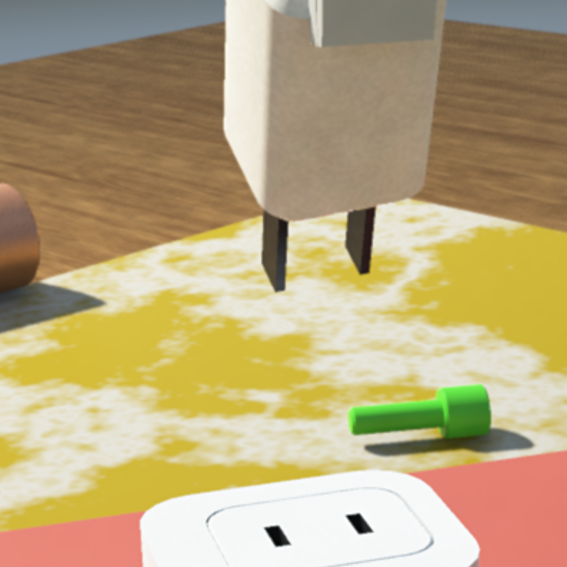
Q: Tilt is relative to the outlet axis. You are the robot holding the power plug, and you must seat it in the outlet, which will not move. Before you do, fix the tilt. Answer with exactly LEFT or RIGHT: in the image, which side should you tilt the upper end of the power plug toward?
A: LEFT

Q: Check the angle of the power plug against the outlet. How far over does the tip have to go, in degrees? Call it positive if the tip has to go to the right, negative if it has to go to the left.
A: +4°

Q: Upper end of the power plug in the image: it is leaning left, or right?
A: right

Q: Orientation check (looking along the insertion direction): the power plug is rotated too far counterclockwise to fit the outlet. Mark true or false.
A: True

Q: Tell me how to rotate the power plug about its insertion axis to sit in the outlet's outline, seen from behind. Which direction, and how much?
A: Clockwise, 3 degrees

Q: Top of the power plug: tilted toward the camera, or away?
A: Toward

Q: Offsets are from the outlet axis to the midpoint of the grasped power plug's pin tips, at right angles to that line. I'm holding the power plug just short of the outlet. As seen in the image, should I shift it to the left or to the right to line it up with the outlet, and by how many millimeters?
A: To the left, 1 mm

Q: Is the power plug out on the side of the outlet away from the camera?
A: Yes

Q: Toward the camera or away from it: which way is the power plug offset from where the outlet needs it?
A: Away

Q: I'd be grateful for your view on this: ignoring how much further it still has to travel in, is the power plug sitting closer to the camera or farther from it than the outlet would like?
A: farther
